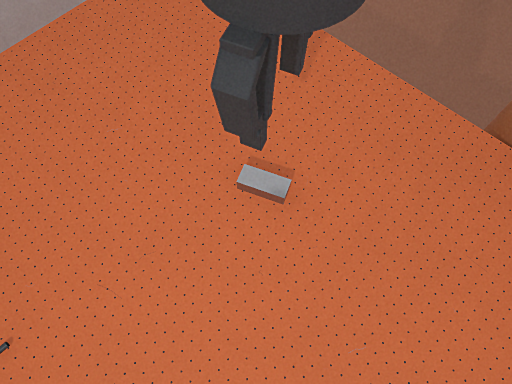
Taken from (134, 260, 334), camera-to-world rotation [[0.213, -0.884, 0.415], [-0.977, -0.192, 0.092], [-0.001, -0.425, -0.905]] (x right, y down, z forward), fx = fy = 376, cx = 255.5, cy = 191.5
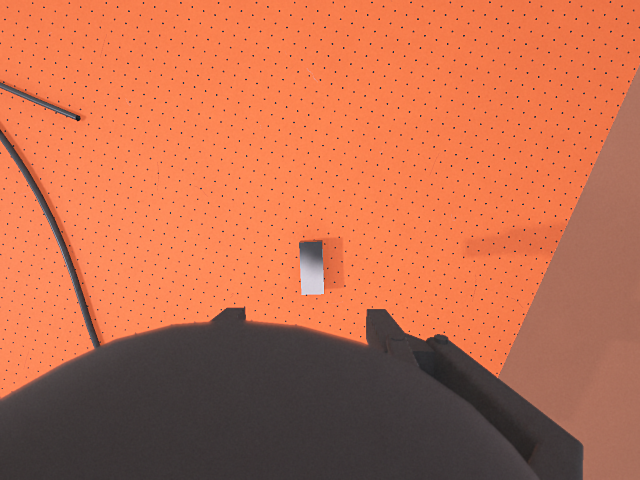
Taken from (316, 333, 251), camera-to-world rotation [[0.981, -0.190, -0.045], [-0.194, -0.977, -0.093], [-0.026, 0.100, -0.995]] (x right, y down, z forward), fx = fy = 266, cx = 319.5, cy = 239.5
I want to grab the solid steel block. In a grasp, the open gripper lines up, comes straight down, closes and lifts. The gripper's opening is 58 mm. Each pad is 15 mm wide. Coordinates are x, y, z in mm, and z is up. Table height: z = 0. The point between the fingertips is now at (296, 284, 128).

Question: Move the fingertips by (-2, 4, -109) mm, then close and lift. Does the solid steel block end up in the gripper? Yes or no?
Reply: No

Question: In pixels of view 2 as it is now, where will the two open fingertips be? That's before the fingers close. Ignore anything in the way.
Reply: (279, 269) and (344, 269)

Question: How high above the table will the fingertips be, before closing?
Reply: 20 mm
